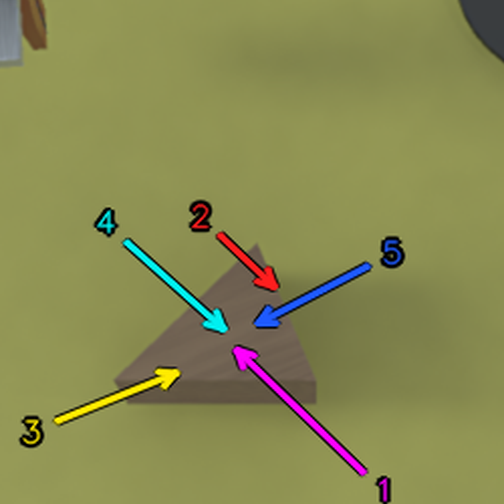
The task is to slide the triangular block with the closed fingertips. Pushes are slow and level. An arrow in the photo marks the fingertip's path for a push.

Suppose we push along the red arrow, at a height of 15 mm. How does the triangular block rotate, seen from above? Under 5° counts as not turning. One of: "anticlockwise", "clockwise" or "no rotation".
clockwise
